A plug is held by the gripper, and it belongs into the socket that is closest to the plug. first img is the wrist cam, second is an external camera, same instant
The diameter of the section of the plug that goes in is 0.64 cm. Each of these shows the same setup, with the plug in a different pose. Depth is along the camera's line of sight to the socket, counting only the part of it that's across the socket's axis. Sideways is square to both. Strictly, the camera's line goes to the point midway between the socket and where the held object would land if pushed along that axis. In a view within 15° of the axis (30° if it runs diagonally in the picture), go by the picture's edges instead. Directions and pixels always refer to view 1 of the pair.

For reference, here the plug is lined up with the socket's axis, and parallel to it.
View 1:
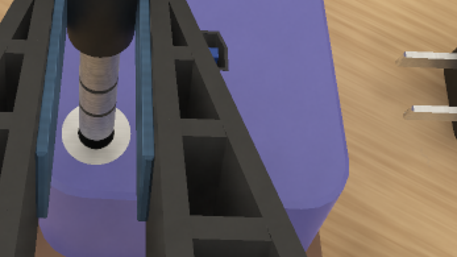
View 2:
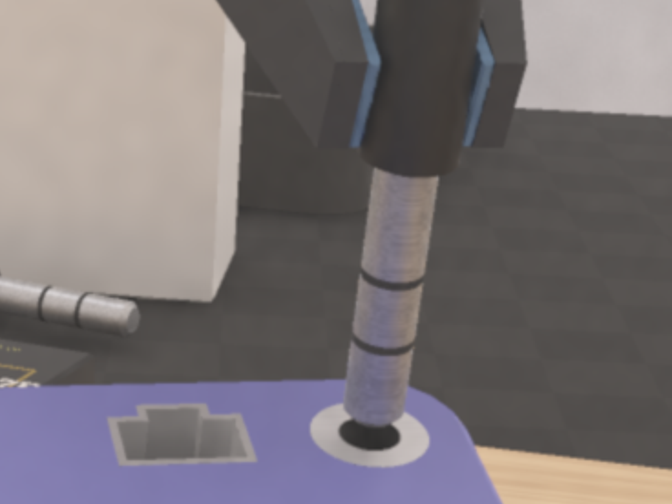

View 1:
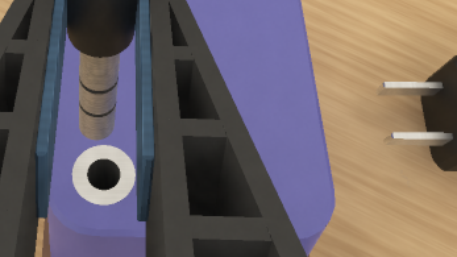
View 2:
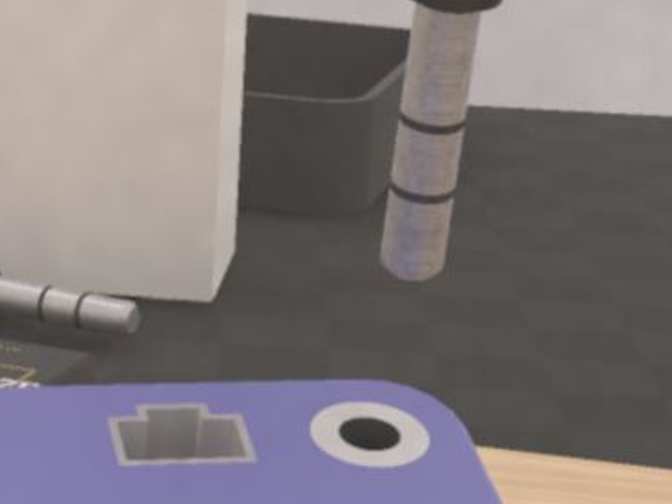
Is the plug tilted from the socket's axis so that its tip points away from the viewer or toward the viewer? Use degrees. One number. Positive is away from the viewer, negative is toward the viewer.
0
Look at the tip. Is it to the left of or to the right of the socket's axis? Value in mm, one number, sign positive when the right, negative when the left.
-1.9
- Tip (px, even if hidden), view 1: [96, 126]

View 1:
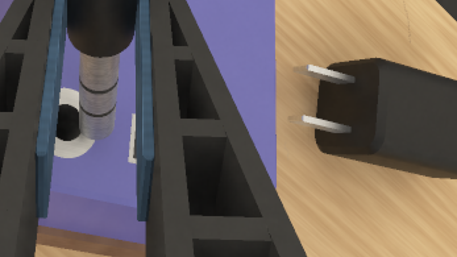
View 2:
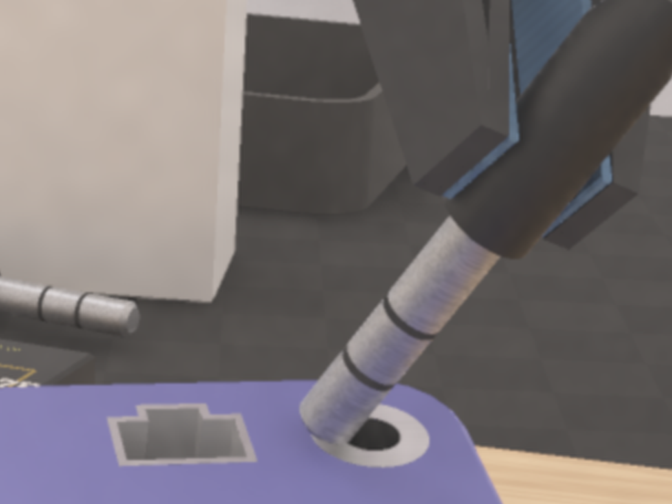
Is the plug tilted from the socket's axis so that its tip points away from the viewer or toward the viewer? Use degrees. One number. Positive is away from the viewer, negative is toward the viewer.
12
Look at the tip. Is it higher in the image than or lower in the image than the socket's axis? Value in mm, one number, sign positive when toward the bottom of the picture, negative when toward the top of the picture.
3.3
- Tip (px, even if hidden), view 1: [96, 126]

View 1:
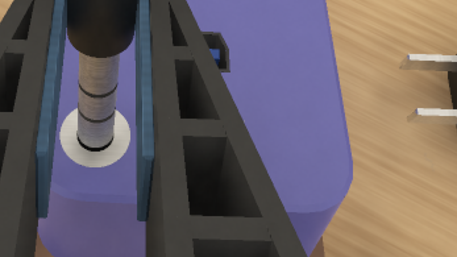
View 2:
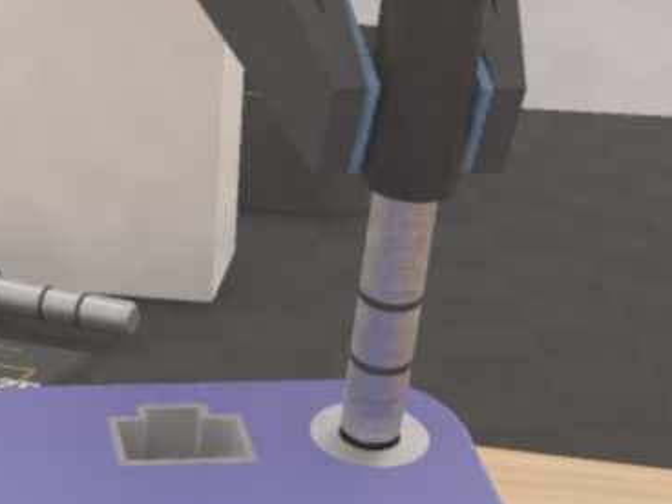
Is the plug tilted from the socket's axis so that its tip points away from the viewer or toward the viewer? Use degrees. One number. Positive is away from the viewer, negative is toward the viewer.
-2
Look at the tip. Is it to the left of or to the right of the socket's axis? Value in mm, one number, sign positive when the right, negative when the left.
0.0
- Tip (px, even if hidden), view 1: [95, 134]

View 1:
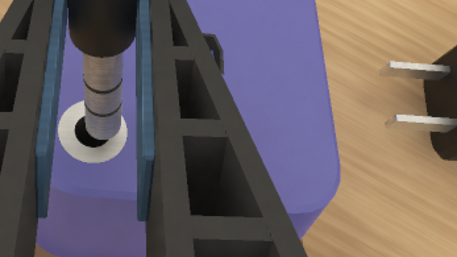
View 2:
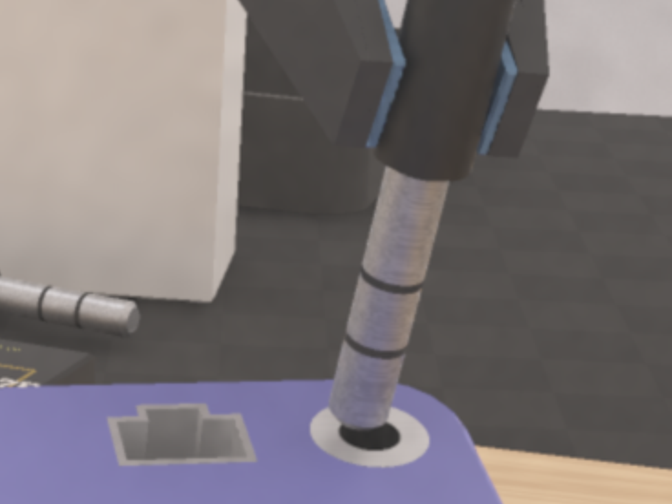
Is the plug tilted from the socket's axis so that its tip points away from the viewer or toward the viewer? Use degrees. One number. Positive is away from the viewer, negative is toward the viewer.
1
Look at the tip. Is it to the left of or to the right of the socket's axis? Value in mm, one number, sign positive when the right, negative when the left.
1.7
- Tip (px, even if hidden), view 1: [103, 126]
